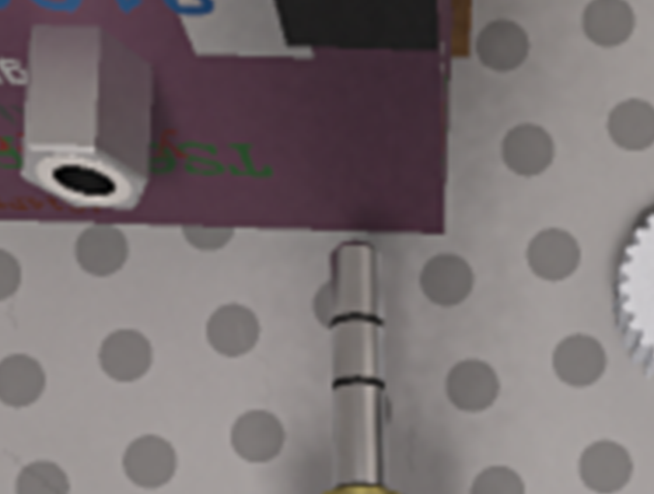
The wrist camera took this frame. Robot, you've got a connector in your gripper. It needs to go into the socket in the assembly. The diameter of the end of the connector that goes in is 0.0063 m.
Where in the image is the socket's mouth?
(84,181)
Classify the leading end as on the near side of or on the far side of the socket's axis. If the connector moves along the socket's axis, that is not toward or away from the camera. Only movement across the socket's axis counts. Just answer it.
far side
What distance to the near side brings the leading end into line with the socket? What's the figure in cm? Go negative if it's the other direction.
0.29
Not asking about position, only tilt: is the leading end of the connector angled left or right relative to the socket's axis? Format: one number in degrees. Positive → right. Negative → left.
-3
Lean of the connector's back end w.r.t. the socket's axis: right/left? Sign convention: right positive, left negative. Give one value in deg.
3
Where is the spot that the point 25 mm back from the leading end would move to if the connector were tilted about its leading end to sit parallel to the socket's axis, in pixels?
(348,454)
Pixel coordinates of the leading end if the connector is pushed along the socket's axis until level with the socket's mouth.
(356,236)
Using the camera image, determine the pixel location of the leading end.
(355,249)
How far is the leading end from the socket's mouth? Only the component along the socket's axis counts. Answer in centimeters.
0.16 cm
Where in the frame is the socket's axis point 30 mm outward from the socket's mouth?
(71,452)
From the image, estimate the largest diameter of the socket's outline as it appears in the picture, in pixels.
66 px
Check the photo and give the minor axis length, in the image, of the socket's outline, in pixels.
28 px
